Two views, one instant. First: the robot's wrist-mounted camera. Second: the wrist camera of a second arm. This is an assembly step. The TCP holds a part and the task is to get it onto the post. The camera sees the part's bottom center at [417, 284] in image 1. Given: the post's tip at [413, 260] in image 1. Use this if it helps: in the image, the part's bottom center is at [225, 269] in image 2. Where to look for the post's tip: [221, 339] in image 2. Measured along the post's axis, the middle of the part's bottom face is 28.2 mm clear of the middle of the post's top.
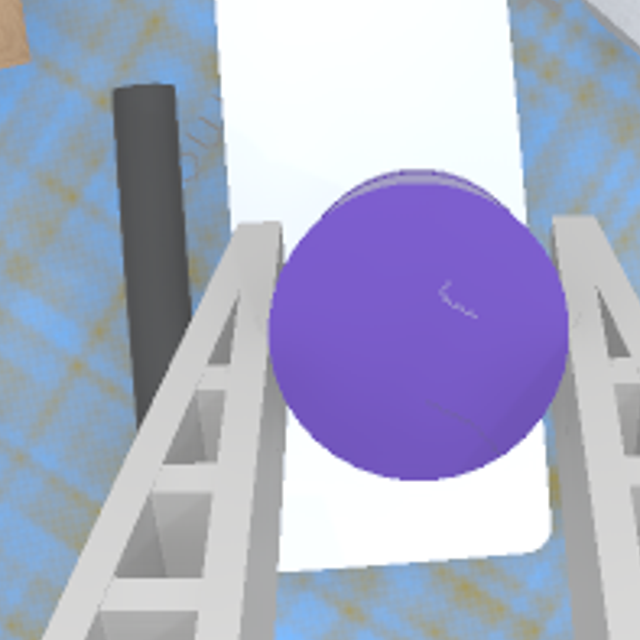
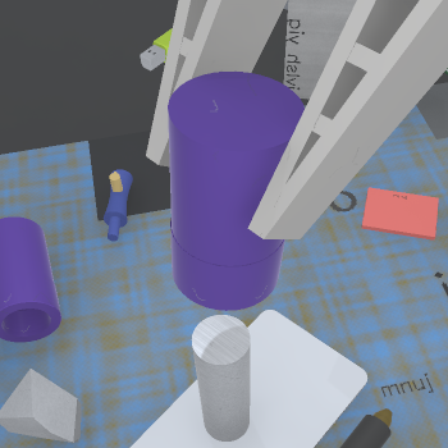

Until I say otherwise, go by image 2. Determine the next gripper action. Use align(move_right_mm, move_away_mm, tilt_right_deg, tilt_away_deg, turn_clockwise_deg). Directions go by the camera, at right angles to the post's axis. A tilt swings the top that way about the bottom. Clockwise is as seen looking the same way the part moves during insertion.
align(-2.3, -2.8, -5, -5, 0)
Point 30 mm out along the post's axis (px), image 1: [412, 251]
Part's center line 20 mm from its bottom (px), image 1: [418, 302]
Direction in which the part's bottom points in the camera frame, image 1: [0.00, -0.09, 1.00]
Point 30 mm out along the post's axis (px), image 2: [216, 275]
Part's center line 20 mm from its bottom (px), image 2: [229, 208]
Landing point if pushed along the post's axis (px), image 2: [228, 330]
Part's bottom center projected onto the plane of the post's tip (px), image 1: [417, 288]
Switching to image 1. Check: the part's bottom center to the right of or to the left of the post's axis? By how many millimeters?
0.6 mm right
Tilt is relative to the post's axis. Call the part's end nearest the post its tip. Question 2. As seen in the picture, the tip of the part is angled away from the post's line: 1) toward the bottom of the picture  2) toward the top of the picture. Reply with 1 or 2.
2
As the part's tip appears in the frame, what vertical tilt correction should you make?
Tip tilted down
